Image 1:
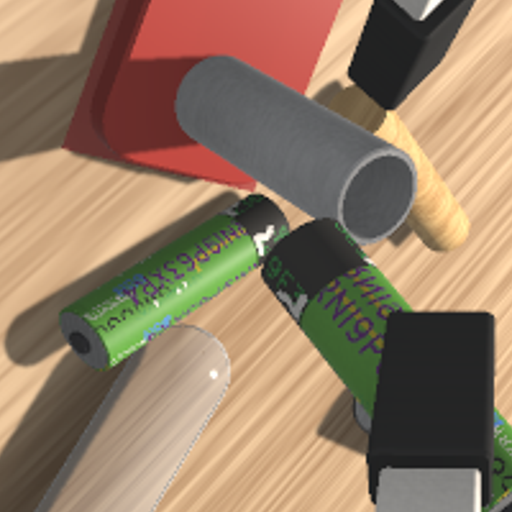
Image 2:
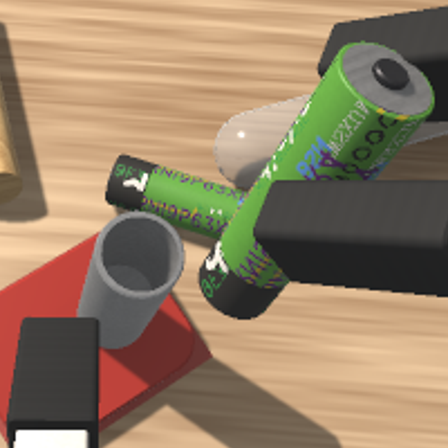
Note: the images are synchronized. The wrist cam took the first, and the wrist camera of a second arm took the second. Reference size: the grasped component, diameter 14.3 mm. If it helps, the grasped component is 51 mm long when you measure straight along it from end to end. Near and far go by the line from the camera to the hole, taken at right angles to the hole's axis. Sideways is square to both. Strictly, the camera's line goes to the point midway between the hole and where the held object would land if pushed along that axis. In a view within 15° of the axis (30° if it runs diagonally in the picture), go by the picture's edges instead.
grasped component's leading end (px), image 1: (301, 251)
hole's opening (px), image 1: (378, 197)
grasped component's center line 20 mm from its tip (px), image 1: (379, 346)
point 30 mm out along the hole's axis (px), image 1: (508, 276)
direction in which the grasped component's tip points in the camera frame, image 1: [-0.63, -0.70, 0.34]
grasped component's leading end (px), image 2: (233, 286)
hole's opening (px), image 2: (140, 253)
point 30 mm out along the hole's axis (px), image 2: (169, 190)
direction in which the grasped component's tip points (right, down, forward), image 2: [-0.28, 0.52, 0.81]
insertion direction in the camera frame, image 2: [-0.12, 0.24, 0.96]
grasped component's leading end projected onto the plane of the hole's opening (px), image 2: (228, 292)
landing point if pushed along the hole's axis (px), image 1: (285, 240)
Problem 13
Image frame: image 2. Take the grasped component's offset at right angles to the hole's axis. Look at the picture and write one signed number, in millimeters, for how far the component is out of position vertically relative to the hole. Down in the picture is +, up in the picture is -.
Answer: +7 mm
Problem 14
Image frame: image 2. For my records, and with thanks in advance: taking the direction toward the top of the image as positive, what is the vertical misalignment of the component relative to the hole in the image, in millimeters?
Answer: -7 mm
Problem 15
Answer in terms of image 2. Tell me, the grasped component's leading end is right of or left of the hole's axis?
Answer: right
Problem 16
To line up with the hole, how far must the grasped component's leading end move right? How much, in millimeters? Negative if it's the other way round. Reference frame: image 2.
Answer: -17
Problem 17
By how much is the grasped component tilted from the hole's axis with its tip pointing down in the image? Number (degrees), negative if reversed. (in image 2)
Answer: +18
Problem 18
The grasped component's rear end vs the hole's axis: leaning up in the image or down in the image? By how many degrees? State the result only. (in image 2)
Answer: up, 18°
